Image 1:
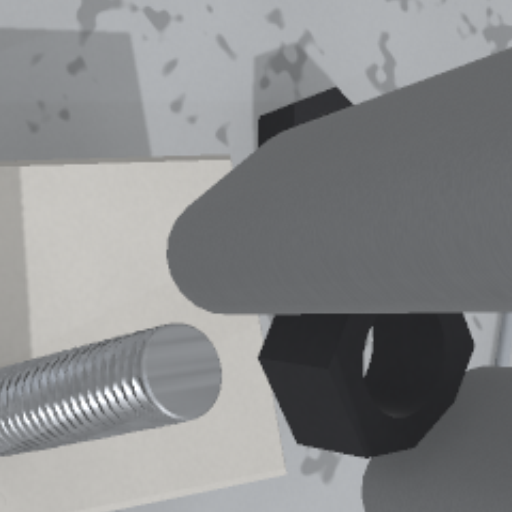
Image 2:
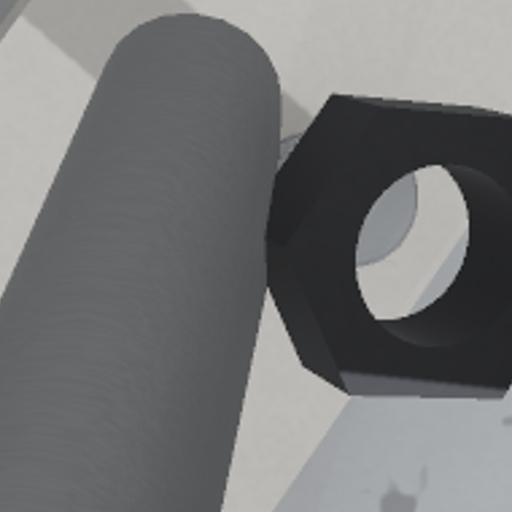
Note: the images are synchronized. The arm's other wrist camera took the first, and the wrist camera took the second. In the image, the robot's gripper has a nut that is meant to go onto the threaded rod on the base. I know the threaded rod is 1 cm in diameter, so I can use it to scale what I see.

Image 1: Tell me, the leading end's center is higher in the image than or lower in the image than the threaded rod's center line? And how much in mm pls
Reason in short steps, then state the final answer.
Leading end at (332, 346), threaded rod at (184, 371)
Gap along the axis ≈ 23.3 mm
Pushed straight on, it lands at (173, 381)
Its miss has a component of 8.0 px toward the bottom of the picture
Scale that way ≈ 10.29 px/mm
Offset = 8.0 / 10.29 = 0.8 mm
=> Lower, 0.8 mm
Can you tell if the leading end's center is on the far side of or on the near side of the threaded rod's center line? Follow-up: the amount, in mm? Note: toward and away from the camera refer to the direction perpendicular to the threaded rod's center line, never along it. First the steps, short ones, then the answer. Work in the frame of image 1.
Leading end at (332, 346), threaded rod at (184, 371)
Gap along the axis ≈ 23.3 mm
Pushed straight on, it lands at (173, 381)
Its miss has a component of 12.5 px to the near side
Scale that way ≈ 8.27 px/mm
Offset = 12.5 / 8.27 = 1.5 mm
=> Near side, 1.5 mm
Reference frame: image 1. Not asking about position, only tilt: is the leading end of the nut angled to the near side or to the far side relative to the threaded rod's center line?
Near side
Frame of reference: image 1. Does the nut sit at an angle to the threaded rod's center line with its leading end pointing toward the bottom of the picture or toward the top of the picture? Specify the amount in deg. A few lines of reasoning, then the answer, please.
Leading end at (332, 346)
10 mm back along its center line: (418, 358)
If it were straight, that would be at (412, 328)
The difference has a component of 31.3 px toward the bottom of the picture
At about 12.01 px/mm, that's 31.3 / 12.01 = 2.6 mm
Its tail end leans asin(2.6 / 10) = 15° that way, so its leading end points toward the top of the picture
=> Up, 15 deg
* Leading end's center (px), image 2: (389, 234)
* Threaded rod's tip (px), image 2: (350, 197)
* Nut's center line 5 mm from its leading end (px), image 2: (419, 246)
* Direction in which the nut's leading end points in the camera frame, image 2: [-0.45, -0.11, 0.89]
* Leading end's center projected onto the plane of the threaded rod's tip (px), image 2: (349, 221)
